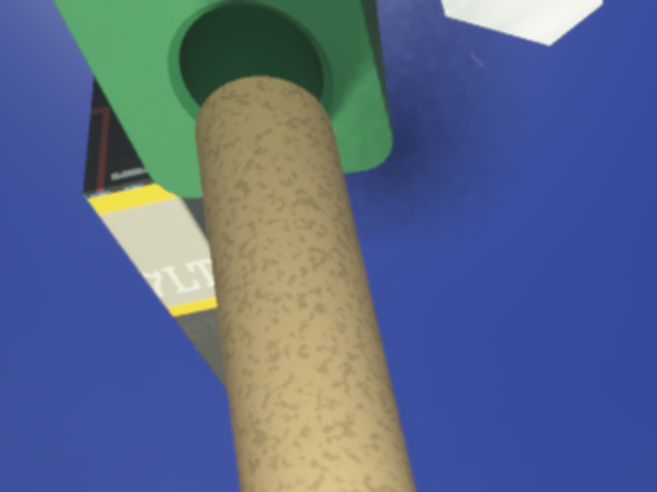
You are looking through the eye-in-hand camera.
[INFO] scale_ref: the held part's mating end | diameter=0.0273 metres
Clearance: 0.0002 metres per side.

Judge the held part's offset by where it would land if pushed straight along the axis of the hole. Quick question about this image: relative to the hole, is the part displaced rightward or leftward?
It's displaced rightward.
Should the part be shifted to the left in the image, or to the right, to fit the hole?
It should be shifted to the left.
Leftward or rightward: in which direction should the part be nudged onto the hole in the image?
Leftward
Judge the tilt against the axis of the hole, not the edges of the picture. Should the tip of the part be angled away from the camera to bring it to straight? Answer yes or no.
no
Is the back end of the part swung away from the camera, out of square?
No
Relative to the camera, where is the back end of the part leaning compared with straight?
Toward the camera
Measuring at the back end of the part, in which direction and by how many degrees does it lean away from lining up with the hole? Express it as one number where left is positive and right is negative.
-5°
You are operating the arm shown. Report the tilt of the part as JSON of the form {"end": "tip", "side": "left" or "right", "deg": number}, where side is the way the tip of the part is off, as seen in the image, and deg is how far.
{"end": "tip", "side": "left", "deg": 5}
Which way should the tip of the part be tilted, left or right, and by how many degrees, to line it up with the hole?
Right, 5 degrees
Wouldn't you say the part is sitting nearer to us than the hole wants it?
No
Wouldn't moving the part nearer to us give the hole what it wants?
Yes
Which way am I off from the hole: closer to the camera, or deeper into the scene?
Deeper into the scene.
